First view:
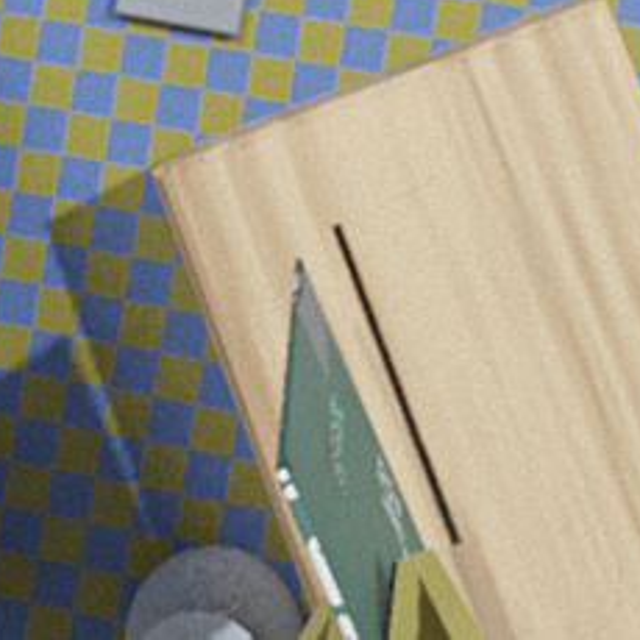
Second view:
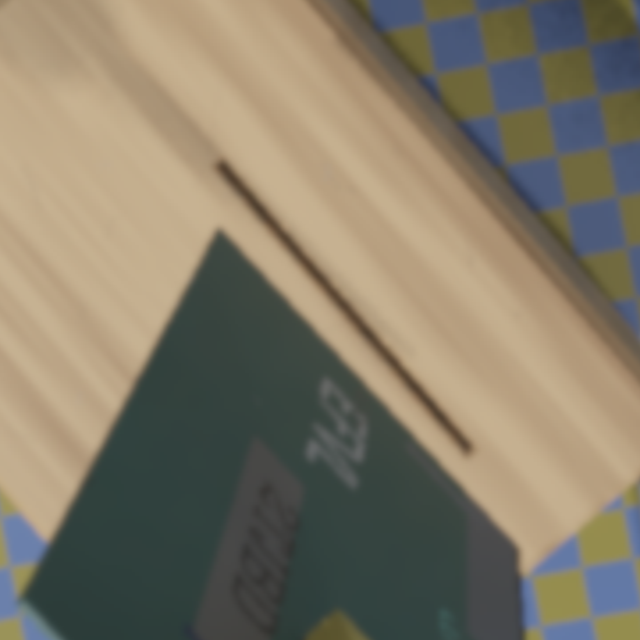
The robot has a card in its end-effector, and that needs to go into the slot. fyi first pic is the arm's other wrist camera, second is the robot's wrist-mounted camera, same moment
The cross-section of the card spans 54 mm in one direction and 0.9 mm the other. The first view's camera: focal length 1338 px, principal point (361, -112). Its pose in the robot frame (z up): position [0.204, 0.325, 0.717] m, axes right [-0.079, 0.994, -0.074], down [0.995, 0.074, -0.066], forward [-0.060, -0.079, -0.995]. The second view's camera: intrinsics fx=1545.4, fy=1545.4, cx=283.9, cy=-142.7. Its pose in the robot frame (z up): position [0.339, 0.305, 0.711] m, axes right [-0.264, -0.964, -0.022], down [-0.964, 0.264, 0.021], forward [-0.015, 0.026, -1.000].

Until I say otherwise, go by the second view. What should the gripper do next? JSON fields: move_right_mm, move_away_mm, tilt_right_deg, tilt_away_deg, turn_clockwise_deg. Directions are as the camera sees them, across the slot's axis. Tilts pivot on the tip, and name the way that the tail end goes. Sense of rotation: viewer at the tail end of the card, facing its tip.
{"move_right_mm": -2.1, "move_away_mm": -1.1, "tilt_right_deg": 6, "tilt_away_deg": -2, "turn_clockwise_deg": 2}
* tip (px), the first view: (373, 432)
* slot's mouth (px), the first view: (394, 384)
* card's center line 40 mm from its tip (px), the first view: (386, 549)
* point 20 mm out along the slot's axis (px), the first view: (388, 425)
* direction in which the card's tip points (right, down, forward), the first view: [-0.03, 0.07, 1.00]
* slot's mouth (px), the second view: (345, 307)
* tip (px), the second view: (366, 387)
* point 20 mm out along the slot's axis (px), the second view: (348, 355)
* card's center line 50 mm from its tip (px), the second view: (331, 607)
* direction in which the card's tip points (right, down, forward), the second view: [0.12, -0.06, 0.99]
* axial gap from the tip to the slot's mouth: 28.5 mm
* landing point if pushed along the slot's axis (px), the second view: (360, 314)
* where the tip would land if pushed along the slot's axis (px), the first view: (384, 374)
